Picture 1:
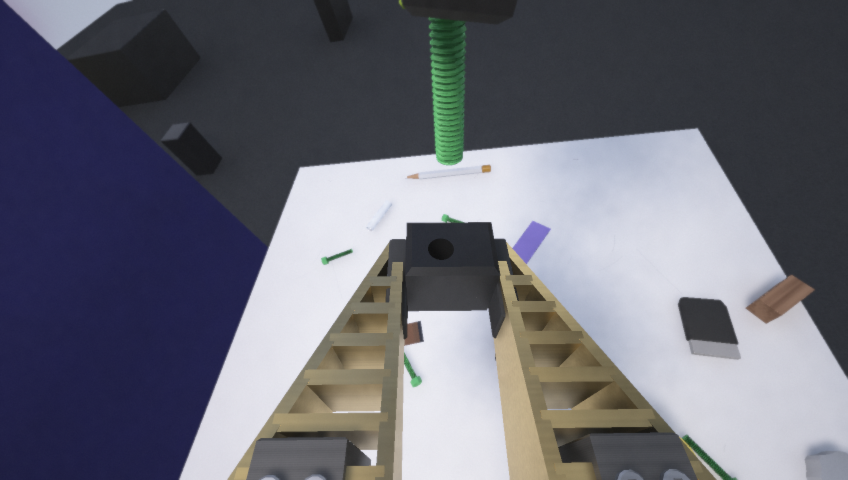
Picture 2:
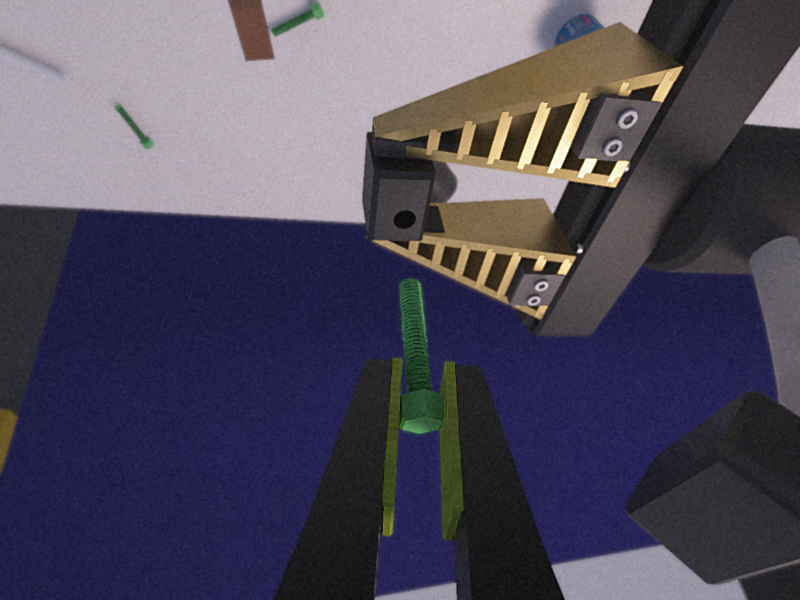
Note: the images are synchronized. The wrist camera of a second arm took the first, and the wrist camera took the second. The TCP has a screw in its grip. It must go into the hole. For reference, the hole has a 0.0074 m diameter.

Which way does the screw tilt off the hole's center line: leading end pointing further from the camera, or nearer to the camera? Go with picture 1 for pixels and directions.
nearer

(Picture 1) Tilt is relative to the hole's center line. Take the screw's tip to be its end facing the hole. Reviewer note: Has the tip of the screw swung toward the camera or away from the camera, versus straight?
The tip has swung 4° toward the camera.

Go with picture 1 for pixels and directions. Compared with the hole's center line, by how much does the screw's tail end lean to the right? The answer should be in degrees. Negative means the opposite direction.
-5

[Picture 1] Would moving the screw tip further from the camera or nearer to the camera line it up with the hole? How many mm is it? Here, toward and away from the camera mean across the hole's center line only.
nearer, 3.3 mm

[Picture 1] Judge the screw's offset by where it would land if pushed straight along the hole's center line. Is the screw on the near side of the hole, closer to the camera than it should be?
No

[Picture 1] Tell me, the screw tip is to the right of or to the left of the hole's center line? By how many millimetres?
right, 0.2 mm
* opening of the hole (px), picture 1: (440, 248)
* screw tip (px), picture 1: (449, 157)
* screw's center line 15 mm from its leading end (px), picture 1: (448, 88)
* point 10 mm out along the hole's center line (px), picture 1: (442, 227)
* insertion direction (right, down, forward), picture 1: [0.00, 0.59, 0.81]
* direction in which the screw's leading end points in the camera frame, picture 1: [0.07, 0.65, 0.76]
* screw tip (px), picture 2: (409, 284)
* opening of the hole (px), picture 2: (404, 219)
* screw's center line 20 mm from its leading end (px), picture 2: (415, 346)
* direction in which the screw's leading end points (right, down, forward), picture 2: [-0.05, -0.79, 0.61]
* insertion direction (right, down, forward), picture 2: [-0.13, -0.75, 0.65]
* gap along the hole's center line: 30.1 mm
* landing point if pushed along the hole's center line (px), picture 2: (394, 218)
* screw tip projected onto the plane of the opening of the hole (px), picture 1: (442, 239)
